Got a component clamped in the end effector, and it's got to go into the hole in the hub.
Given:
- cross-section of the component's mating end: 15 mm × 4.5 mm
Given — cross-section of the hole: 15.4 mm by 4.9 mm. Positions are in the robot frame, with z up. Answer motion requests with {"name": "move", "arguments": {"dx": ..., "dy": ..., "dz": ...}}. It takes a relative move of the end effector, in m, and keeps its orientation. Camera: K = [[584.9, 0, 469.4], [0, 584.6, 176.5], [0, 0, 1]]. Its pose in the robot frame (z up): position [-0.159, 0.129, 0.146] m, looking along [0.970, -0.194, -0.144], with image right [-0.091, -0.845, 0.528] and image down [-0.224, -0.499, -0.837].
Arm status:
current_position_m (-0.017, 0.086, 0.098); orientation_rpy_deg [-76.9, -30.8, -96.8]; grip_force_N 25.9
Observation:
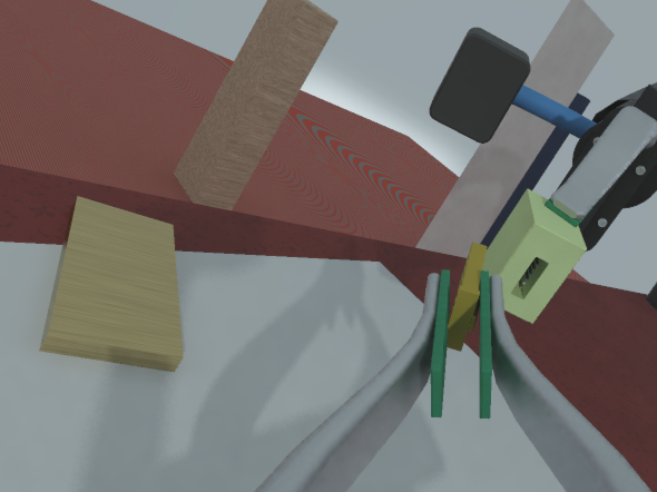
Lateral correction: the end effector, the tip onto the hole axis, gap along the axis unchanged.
{"name": "move", "arguments": {"dx": 0.000, "dy": -0.021, "dz": 0.000}}
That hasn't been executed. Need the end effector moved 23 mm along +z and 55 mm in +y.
{"name": "move", "arguments": {"dx": 0.000, "dy": 0.055, "dz": 0.023}}
